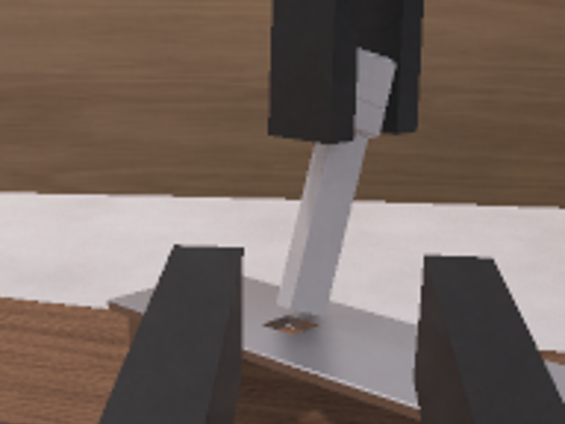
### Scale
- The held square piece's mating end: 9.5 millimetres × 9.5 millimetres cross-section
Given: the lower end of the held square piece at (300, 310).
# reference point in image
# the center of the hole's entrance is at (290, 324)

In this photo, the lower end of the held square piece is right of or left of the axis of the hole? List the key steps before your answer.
Tip at (300, 310), hole at (290, 324)
Gap along the axis ≈ 2.2 mm
Pushed straight in, it lands at (300, 318)
Its miss has a component of 9.2 px right
Scale that way ≈ 4.07 px/mm
Offset = 9.2 / 4.07 = 2.3 mm
Final answer: right
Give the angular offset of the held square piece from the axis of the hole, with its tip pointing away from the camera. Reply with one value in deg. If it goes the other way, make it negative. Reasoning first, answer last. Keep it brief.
If it were straight, the held square piece would be seen about 71° from end-on
It's seen about 86° from end-on
Its rear end leans 86 - 71 = 15° away from the camera, so its tip points towards the camera
Final answer: -15
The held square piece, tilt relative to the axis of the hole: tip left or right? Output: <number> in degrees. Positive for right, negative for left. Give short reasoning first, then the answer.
Tip at (300, 310)
50 mm back along its center line: (347, 114)
If it were straight, that would be at (307, 108)
The difference has a component of 41.2 px right
At about 4.13 px/mm, that's 41.2 / 4.13 = 10.0 mm
Its rear end leans asin(10.0 / 50) = 12° that way, so its tip points left
Final answer: -12
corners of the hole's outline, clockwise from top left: (260, 324), (288, 315), (320, 325), (293, 335)
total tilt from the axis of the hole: 19°
